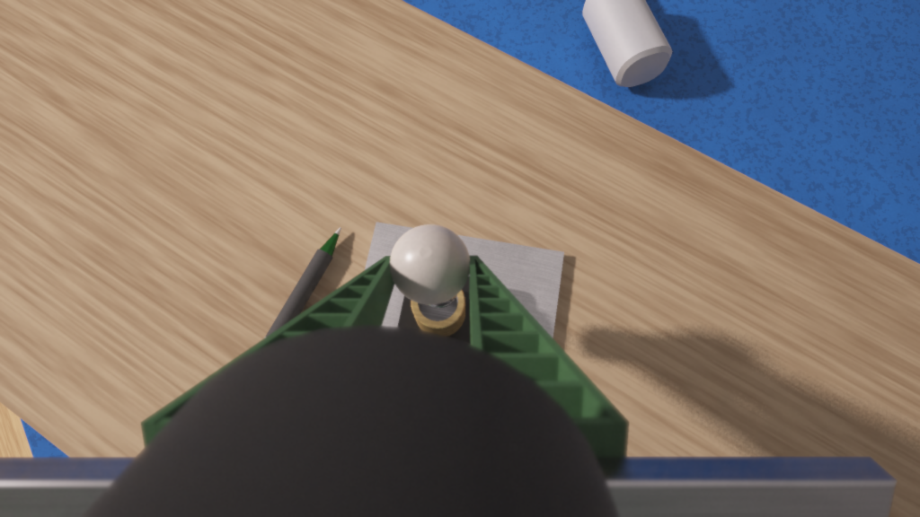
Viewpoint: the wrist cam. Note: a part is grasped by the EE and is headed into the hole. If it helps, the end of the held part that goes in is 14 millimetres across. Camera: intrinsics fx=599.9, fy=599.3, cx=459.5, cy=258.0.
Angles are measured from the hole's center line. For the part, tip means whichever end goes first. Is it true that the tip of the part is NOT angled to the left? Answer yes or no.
yes

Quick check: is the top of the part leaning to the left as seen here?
Yes.

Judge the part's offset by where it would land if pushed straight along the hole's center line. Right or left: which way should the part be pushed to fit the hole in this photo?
It should be pushed to the left.
